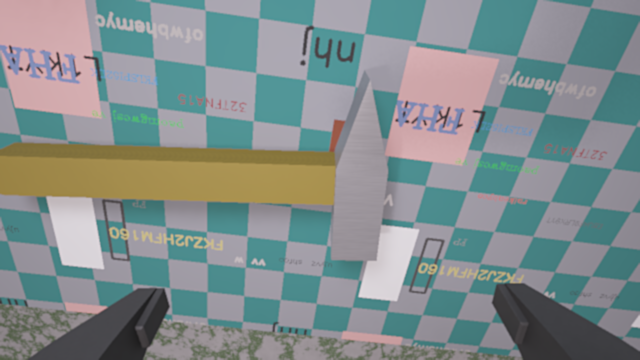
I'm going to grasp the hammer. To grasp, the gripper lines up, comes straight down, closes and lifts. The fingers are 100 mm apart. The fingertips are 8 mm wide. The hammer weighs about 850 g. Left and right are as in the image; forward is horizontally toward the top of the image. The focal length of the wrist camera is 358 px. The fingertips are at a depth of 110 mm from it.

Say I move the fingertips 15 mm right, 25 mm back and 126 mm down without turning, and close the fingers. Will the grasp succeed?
No

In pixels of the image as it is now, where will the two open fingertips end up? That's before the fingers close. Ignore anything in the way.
(272, 182) and (425, 179)
